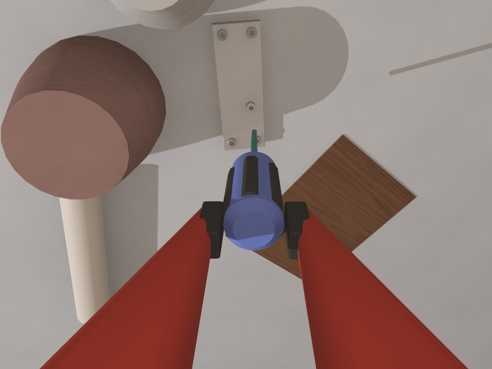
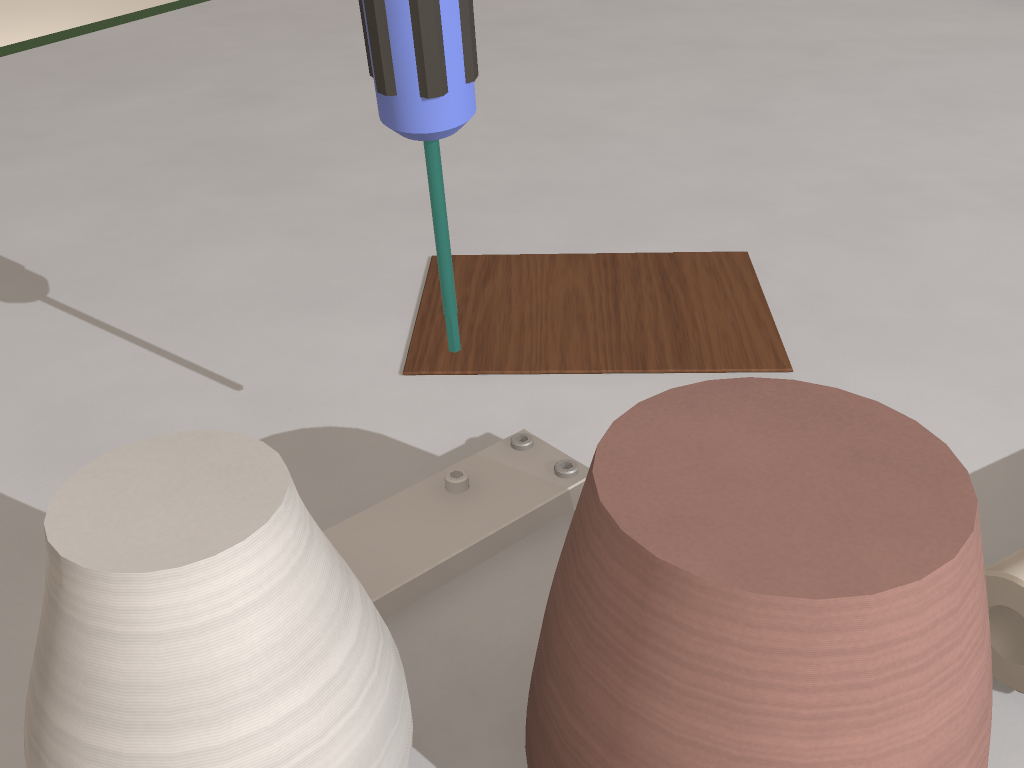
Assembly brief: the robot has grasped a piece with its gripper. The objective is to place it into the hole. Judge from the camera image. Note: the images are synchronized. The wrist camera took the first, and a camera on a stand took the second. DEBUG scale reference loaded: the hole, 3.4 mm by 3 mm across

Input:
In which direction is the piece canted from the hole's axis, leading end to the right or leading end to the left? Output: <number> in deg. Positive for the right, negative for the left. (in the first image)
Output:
4

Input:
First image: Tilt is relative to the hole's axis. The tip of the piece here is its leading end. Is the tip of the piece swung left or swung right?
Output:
It's swung right.

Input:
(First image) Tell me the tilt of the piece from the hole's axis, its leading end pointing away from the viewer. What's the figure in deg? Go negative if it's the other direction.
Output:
8

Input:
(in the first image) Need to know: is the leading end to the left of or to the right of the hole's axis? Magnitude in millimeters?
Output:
2 mm left

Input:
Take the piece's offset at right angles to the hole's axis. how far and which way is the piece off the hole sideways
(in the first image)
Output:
2 mm left

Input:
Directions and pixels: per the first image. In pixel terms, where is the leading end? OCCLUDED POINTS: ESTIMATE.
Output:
(254, 131)

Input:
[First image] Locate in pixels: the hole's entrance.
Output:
(251, 107)

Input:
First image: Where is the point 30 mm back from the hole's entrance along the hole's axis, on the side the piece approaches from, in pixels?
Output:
(256, 126)

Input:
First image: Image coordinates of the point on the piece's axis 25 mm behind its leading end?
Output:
(254, 147)

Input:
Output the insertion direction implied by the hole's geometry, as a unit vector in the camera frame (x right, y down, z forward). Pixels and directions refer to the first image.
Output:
[-0.09, -0.52, 0.85]

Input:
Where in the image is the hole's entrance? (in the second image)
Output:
(456, 474)

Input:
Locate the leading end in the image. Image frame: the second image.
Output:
(454, 349)

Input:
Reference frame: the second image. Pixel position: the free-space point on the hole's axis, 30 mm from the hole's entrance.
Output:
(448, 366)

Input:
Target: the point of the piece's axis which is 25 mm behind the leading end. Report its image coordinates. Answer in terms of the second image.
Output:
(443, 253)

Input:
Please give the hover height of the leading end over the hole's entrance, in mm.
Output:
35

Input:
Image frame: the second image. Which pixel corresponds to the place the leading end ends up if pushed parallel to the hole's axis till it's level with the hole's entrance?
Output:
(463, 477)

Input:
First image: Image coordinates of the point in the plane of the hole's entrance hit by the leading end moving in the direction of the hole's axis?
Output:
(248, 109)

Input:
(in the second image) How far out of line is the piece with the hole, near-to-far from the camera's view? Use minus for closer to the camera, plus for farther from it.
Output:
-1 mm

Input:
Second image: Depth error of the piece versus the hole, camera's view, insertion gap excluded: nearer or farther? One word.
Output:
nearer

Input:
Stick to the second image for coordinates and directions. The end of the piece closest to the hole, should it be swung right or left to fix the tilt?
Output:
It should be swung left.

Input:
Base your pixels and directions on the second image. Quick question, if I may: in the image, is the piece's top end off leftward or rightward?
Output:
It is off 2° leftward.
